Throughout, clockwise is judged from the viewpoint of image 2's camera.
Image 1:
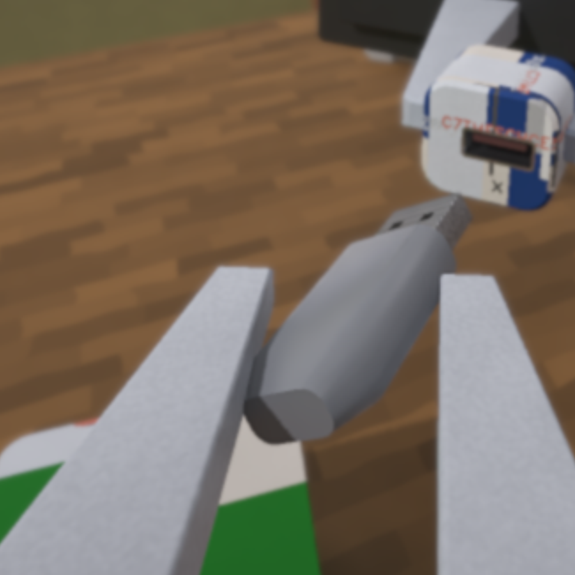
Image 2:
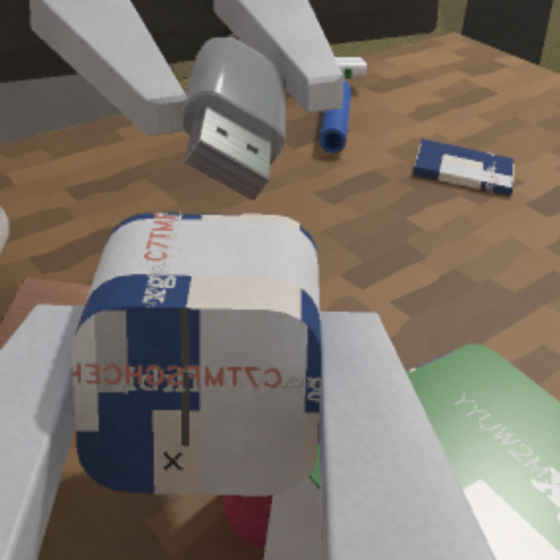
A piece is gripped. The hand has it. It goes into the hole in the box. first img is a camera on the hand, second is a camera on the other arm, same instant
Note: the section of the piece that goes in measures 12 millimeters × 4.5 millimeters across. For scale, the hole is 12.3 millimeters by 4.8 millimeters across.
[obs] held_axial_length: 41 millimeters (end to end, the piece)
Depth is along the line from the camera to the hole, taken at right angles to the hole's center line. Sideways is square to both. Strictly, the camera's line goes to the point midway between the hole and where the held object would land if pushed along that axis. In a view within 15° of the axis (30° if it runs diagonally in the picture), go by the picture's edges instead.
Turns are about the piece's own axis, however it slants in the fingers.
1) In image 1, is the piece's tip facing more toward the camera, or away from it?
away
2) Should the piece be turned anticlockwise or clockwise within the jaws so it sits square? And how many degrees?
30.3° anticlockwise
